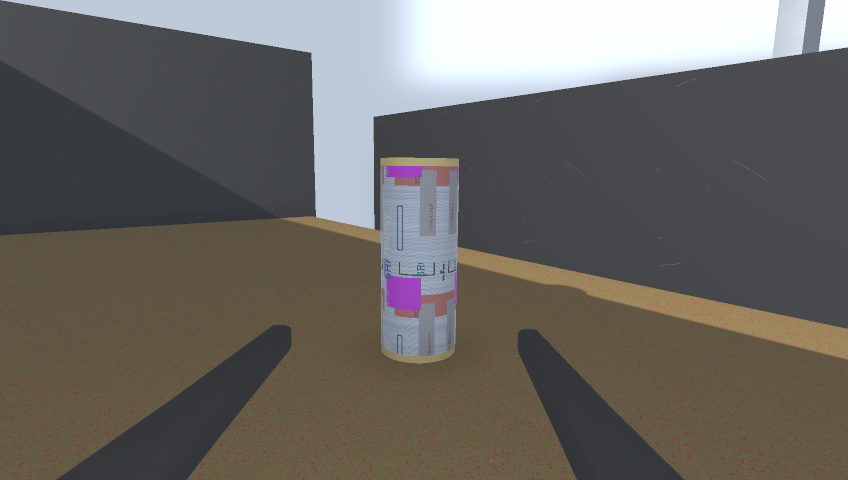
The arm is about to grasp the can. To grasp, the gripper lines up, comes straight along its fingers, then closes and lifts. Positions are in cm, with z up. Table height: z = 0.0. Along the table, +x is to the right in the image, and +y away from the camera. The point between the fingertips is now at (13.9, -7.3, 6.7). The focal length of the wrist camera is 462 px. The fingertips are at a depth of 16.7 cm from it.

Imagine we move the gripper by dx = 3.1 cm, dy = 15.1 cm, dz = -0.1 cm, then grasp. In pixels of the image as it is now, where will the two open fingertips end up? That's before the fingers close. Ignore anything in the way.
(398, 258) and (518, 260)

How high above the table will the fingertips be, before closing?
6.6 cm

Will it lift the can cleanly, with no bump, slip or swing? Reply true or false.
false

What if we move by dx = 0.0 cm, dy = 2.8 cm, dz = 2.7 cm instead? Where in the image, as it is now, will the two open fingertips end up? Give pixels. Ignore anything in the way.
(308, 250) and (506, 253)

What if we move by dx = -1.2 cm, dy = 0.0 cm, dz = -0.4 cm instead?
(258, 347) and (483, 351)

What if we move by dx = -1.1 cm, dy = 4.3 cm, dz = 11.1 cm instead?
(285, 46) and (481, 47)

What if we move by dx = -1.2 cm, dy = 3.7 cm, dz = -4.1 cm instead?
(291, 393) and (470, 397)

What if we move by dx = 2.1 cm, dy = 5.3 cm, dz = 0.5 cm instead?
(366, 286) and (539, 288)

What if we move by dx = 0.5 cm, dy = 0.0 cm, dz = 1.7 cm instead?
(304, 292) and (534, 296)

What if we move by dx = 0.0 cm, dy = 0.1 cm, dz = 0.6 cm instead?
(291, 320) and (517, 324)

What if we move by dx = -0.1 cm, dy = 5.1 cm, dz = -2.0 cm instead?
(321, 337) and (492, 340)
